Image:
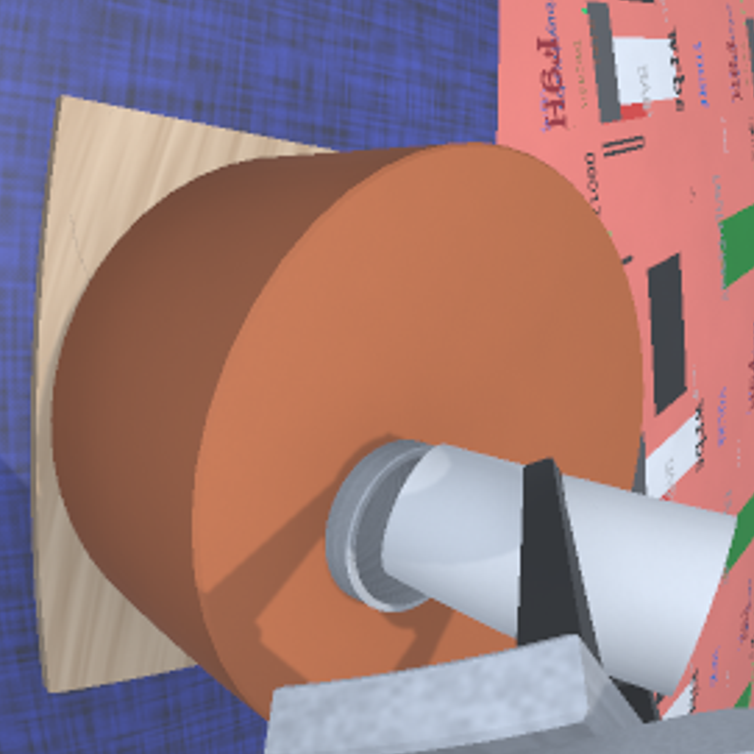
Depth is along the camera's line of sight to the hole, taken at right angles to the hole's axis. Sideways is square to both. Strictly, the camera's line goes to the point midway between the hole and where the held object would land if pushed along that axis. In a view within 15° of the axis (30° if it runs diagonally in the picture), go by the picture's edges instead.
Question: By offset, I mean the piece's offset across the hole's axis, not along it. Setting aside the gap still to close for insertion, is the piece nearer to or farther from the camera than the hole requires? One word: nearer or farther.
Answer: nearer

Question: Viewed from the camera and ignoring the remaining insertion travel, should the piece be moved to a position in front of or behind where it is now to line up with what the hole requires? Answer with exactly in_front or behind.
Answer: behind

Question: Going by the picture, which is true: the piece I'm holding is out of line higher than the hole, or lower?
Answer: higher

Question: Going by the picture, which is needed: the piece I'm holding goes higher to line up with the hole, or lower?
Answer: lower

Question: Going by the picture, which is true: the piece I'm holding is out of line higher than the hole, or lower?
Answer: higher

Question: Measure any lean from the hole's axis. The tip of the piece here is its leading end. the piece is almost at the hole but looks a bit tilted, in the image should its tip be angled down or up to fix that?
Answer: its tip should be angled down.

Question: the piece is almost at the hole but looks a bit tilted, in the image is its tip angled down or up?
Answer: its tip is angled up.

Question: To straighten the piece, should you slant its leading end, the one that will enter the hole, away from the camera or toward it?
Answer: away

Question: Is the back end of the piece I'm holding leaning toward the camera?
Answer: No.

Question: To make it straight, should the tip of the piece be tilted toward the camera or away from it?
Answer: The tip should be tilted 21° away from the camera.
